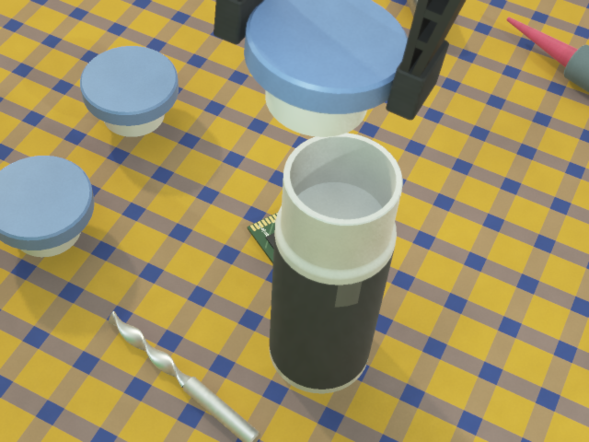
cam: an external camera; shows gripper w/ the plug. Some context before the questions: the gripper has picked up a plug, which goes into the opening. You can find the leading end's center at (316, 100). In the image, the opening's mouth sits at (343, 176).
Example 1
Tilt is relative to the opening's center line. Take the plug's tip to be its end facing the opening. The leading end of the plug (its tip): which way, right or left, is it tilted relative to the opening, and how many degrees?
Left, 4°

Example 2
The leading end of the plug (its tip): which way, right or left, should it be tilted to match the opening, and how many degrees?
Right, 4°

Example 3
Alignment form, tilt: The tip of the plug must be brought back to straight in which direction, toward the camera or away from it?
The tip must be brought back 4° away from the camera.

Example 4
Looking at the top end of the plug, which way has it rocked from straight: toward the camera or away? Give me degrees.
Away from the camera, 4°

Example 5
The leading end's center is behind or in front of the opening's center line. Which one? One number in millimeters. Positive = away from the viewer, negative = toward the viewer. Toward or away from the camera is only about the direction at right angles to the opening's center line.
6.7

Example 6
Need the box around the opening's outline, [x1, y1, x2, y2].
[290, 136, 396, 219]

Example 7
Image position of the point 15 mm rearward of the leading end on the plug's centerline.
(323, 62)

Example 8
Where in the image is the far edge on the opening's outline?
(347, 137)

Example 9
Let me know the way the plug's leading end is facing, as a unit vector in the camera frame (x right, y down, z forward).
[-0.12, 0.64, 0.76]

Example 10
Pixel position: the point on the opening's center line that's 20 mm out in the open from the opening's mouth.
(349, 134)

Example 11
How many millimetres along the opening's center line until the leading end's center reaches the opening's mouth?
26.1 mm

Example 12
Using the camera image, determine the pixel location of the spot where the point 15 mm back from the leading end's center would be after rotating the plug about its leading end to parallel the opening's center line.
(319, 64)

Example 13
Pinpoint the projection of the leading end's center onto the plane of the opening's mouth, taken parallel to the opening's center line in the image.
(310, 156)
